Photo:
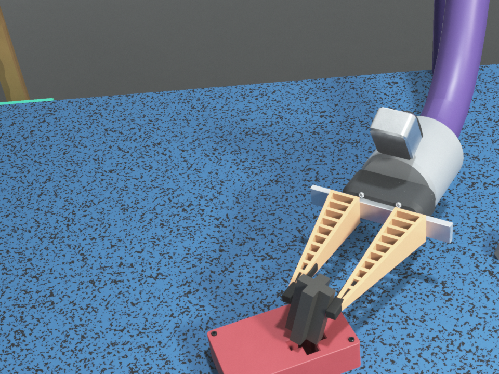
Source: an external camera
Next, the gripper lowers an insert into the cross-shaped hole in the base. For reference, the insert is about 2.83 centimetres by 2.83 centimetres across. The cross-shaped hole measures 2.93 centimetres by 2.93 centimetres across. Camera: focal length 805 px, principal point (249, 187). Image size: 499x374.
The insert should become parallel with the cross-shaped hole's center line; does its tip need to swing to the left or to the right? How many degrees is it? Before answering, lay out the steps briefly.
Tip at (303, 332)
30 mm back along its center line: (311, 303)
If it were straight, that would be at (300, 305)
The difference has a component of 11.0 px to the right
At about 1.33 px/mm, that's 11.0 / 1.33 = 8.3 mm
Its back end leans asin(8.3 / 30) = 16° that way, so its tip points to the left
So: 16 degrees right

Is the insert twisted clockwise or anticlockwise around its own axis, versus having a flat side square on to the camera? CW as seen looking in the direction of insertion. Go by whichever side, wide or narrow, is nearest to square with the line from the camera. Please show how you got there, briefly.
Across its tip, its midline runs from (287, 324) to (319, 341)
Square to the camera, that would run from (285, 327) to (321, 338)
So it's rolled about 19° clockwise
So: Clockwise

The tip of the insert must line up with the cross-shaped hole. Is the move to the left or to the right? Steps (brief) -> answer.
Tip at (303, 332), cross-shaped hole at (305, 339)
Gap along the axis ≈ 7.6 mm
Pushed straight in, it lands at (304, 339)
Its miss has a component of 1.6 px to the left
Scale that way ≈ 1.28 px/mm
Offset = 1.6 / 1.28 = 1.2 mm
So: Right

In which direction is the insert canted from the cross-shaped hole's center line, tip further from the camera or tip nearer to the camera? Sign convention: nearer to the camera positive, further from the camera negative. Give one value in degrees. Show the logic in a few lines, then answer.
Tip at (303, 332)
30 mm back along its center line: (311, 303)
If it were straight, that would be at (300, 305)
The difference has a component of 1.5 px further from the camera
At about 0.95 px/mm, that's 1.5 / 0.95 = 1.6 mm
Its back end leans asin(1.6 / 30) = 3° that way, so its tip points nearer to the camera
So: 3

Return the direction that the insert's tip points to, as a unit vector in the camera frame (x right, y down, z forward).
[-0.16, 0.83, 0.54]

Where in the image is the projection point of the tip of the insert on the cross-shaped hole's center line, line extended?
(305, 332)
